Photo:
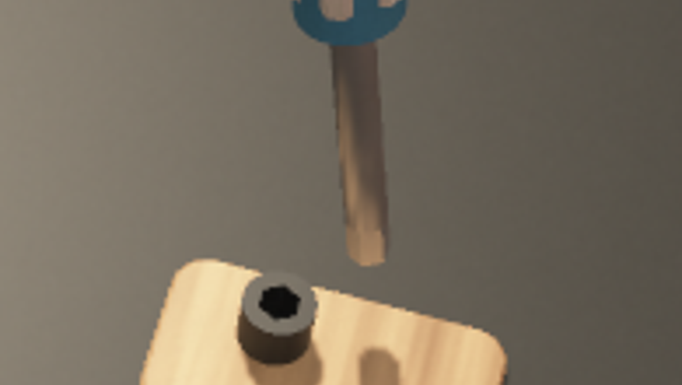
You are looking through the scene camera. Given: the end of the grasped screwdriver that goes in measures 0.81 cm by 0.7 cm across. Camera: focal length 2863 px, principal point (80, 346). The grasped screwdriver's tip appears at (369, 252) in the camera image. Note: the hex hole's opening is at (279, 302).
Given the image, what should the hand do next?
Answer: Swing the grasped screwdriver's back end 11.4° right and 3.7° to the near side, pivoting on its bottom. Twist it 5.1° counterclockwise, as seen from its back end. Shift the grasped screwdriver 14.3 mm left and 10.3 mm to the near side. Then push it straight in.
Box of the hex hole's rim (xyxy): [258, 285, 300, 319]
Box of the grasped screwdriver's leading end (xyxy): [351, 239, 386, 265]
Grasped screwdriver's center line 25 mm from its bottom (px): (362, 161)
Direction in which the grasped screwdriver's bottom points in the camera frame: [0.13, 0.63, 0.77]
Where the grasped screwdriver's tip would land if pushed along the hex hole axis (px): (364, 274)
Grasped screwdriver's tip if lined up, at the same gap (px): (284, 280)
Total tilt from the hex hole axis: 12.0°
